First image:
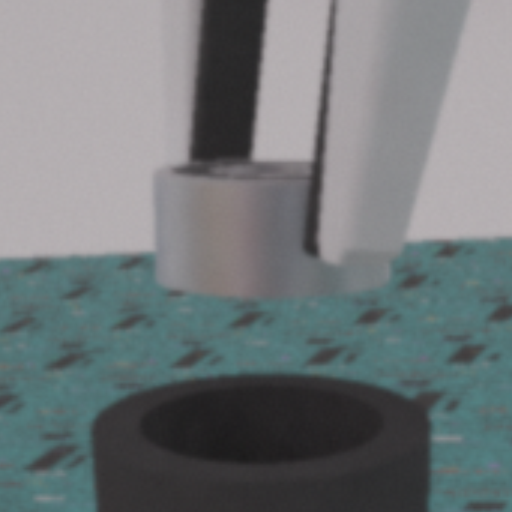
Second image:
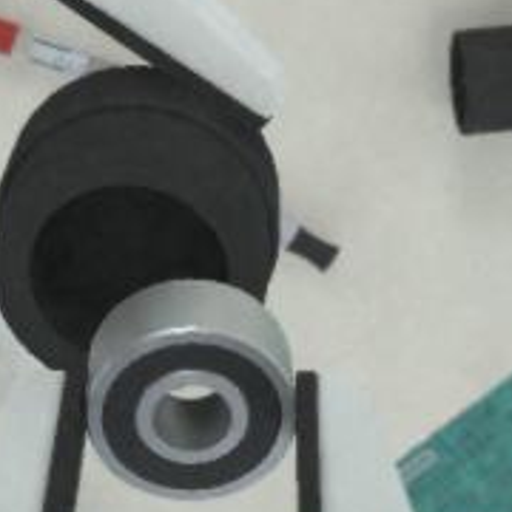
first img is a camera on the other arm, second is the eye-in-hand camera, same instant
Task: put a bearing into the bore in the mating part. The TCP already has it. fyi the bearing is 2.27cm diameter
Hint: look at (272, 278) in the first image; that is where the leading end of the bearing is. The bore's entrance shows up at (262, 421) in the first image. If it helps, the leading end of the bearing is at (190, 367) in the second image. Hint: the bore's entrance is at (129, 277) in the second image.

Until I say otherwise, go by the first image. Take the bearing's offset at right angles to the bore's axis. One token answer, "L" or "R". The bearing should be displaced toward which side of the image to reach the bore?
L
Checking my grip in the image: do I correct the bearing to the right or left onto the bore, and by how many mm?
Left, 1 mm
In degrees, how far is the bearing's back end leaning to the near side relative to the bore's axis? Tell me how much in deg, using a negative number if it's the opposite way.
-4.5
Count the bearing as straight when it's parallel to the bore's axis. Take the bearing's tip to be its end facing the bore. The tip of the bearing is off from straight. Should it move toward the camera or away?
away
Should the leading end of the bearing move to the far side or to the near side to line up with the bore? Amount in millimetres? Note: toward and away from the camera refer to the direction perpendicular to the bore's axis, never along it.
Near side, 9 mm
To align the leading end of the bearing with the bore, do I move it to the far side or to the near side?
Near side
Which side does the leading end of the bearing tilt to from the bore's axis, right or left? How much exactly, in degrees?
Left, 0.6 deg
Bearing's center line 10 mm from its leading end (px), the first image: (271, 172)
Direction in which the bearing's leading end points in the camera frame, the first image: [-0.01, 0.94, 0.35]
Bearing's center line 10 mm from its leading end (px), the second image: (192, 417)
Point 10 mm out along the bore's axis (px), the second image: (122, 317)
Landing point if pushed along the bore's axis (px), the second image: (194, 318)
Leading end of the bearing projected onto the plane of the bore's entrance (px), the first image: (274, 392)
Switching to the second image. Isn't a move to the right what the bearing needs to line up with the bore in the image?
No
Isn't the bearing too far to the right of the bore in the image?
Yes
